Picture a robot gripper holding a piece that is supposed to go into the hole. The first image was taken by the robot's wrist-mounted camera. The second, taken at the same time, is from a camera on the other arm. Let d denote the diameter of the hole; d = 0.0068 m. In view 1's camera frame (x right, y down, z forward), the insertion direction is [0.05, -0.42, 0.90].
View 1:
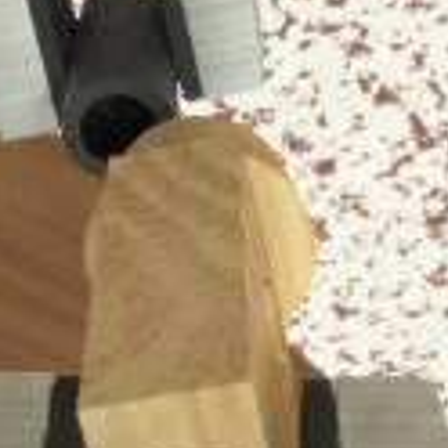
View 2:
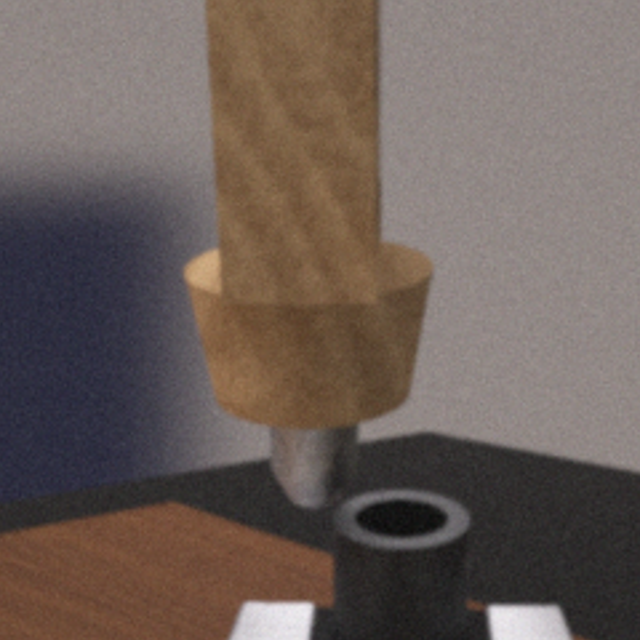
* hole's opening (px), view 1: (119, 130)
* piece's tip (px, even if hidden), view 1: (201, 149)
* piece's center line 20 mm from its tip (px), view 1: (200, 267)
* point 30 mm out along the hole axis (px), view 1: (100, 335)
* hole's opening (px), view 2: (401, 517)
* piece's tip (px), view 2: (316, 496)
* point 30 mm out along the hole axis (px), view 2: (403, 89)
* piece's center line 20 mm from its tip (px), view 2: (308, 233)
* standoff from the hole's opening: 0.2 mm
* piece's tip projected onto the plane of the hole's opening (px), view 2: (316, 499)
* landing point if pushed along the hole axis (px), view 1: (201, 148)

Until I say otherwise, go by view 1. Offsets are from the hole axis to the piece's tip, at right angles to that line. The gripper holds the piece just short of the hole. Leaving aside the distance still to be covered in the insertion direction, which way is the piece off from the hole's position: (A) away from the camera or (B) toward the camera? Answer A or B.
A

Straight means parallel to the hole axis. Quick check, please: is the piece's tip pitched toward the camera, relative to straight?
No

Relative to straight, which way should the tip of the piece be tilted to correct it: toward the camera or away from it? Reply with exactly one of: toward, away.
toward
